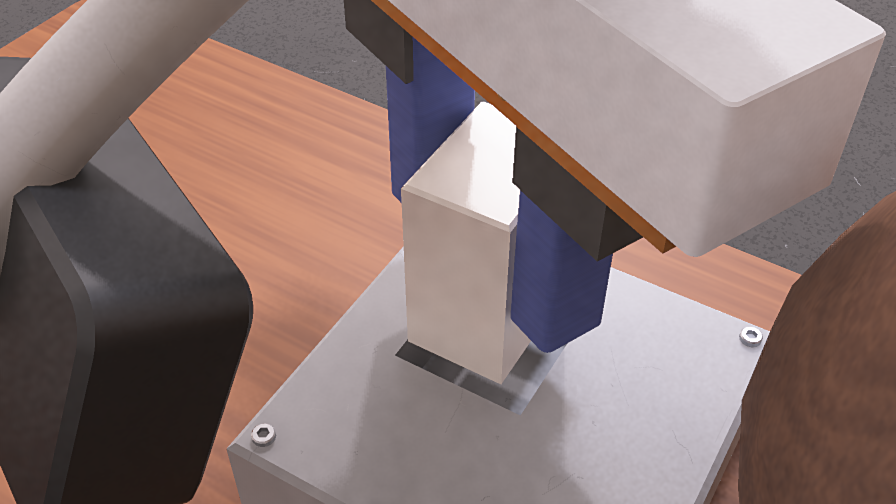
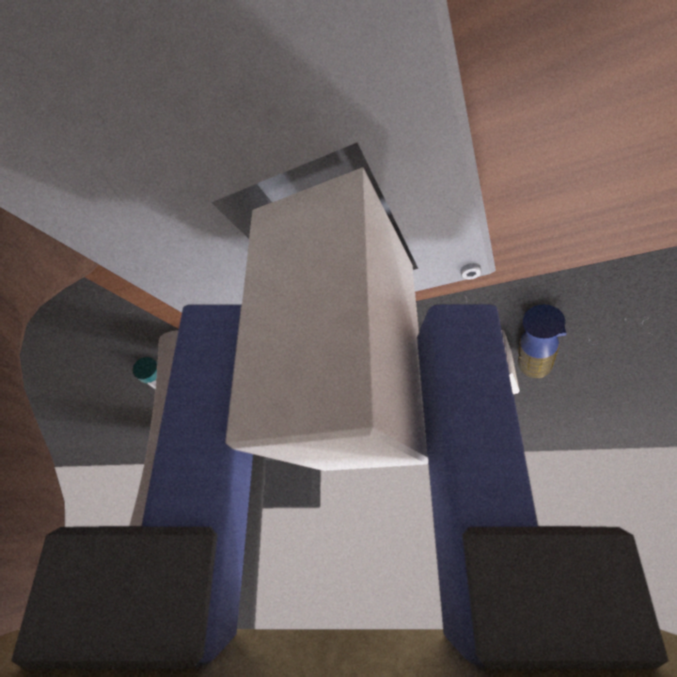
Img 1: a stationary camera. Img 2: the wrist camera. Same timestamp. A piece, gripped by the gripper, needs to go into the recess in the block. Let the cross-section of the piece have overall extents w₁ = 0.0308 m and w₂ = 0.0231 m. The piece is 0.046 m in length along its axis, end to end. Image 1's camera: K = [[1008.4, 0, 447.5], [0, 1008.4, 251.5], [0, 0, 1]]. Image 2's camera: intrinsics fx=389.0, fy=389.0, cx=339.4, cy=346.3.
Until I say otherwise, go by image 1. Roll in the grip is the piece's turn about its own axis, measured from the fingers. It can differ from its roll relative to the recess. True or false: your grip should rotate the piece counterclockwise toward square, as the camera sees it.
False
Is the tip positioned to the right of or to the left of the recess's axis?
left
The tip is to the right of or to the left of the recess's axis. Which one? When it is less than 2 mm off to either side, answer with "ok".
left
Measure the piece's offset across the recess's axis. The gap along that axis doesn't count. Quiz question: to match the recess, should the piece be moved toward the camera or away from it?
Toward it
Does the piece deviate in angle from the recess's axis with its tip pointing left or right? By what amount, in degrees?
0°
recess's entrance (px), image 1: (499, 324)
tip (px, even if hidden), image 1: (488, 317)
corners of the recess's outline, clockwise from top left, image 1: (481, 246), (598, 295), (520, 415), (394, 355)
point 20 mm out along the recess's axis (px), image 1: (503, 262)
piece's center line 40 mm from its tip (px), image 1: (494, 183)
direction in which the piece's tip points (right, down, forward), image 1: [0.00, 0.70, 0.71]
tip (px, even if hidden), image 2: (340, 237)
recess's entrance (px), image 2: (326, 239)
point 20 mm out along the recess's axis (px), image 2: (325, 320)
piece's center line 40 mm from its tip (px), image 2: (341, 420)
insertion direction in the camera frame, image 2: [0.00, -0.91, 0.41]
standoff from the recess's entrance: 0.2 mm
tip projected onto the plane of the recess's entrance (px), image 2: (340, 236)
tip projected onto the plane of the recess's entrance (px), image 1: (488, 318)
